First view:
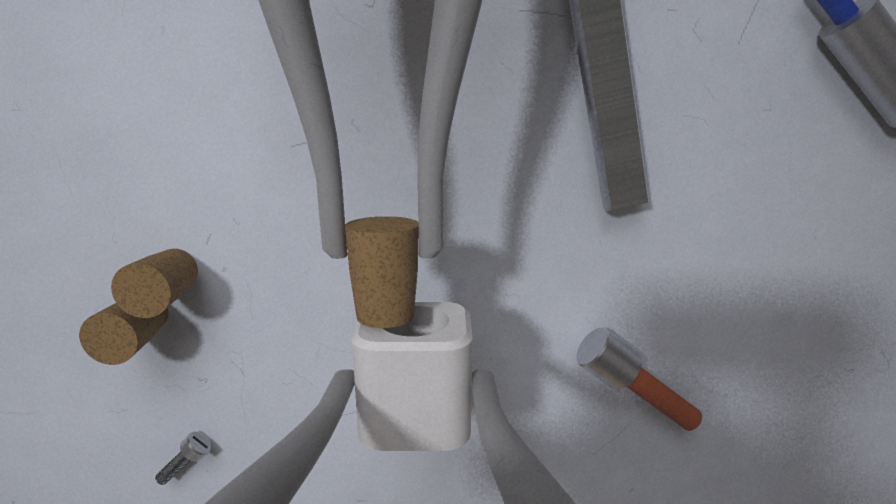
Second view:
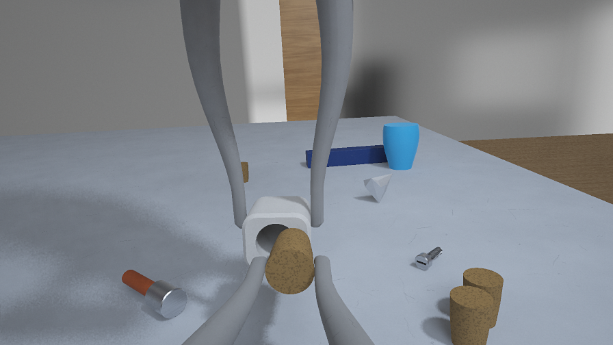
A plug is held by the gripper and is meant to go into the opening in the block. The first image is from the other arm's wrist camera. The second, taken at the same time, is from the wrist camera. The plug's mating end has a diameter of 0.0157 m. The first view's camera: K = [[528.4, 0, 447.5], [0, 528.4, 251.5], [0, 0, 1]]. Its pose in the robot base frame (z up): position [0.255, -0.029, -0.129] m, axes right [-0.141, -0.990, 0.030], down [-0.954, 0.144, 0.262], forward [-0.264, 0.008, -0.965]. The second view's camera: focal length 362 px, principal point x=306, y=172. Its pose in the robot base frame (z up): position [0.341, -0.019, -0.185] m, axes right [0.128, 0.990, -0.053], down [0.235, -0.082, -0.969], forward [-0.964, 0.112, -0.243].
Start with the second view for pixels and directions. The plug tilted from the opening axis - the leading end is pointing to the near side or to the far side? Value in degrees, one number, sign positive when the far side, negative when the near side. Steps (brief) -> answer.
If it were straight, the plug would be seen about 22° from end-on
It's seen about 25° from end-on
Its back end leans 25 - 22 = 3° to the far side, so its leading end points to the near side
Final answer: -3

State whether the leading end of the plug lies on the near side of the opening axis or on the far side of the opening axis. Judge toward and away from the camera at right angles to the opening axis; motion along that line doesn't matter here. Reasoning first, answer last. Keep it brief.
The second view: leading end at x=293, y=243, opening at x=276, y=243
The first view: leading end at x=385, y=316, opening at x=414, y=320
Let g be the gap along the axis, d the offset away from the second view's camera, and s the offset to the right in the second view
s ≈ 6.6 mm
In the second view it looks -1.4 mm out along the axis: 0.39 g + 0.92 d - 0.05 s = -1.4
In the first view it looks 1.1 mm out along the axis: 0.9 g + 0.42 d + 0.12 s = 1.1
Solving: g = 1.1 mm, d = -1.6 mm
Final answer: Near side
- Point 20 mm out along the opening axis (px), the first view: x=412, y=240
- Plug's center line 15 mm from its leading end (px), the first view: x=383, y=255
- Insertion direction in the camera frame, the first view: [0.00, 0.95, 0.32]
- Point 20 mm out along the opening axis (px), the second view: x=270, y=265
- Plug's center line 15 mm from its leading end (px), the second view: x=291, y=261
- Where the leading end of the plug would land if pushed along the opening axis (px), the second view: x=293, y=242
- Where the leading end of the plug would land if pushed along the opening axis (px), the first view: x=385, y=320

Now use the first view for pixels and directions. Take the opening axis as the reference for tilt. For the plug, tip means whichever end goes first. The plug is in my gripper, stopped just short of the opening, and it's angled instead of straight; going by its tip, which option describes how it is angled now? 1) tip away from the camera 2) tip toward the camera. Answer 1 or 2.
2

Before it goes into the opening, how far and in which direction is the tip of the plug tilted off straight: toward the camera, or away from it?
2° toward the camera
